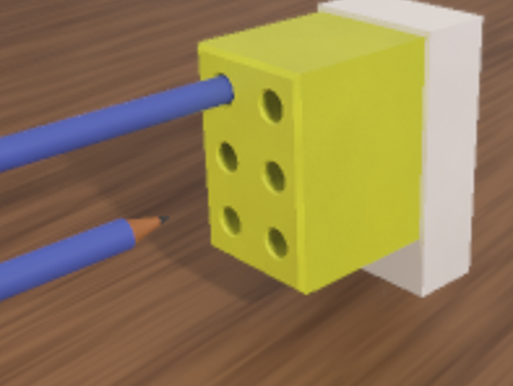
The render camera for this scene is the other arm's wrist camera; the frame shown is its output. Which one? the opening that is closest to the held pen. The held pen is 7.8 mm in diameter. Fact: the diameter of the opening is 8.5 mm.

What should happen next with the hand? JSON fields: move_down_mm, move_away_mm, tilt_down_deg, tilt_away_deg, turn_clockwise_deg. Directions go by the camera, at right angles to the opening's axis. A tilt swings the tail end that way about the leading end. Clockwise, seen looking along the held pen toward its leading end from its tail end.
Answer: {"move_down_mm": 0.0, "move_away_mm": 0.0, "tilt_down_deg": 0, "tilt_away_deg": 0, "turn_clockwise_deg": 0}
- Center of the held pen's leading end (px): (168, 217)
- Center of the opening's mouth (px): (273, 177)
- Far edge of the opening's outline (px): (264, 180)
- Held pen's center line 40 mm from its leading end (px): (20, 274)
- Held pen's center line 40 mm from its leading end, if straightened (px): (20, 273)
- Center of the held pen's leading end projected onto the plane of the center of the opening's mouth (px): (273, 177)
